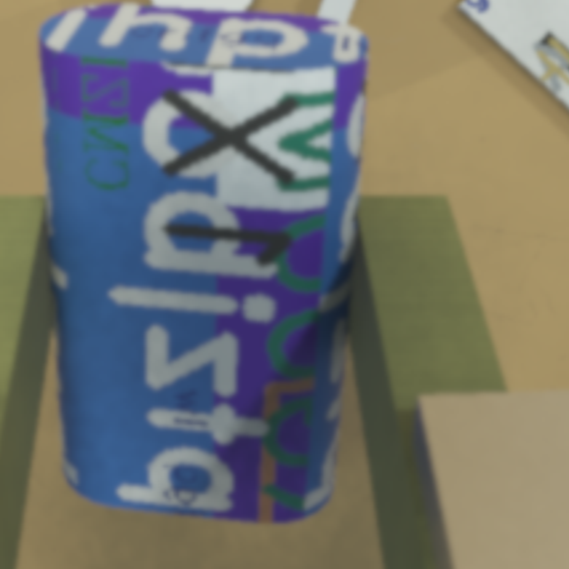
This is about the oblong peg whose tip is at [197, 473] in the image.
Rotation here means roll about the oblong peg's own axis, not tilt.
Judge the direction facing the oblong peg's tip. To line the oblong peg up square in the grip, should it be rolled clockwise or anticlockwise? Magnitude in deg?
9° clockwise

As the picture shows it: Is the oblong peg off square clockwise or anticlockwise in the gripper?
clockwise

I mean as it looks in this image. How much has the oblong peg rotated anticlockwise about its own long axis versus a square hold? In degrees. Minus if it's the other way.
-9
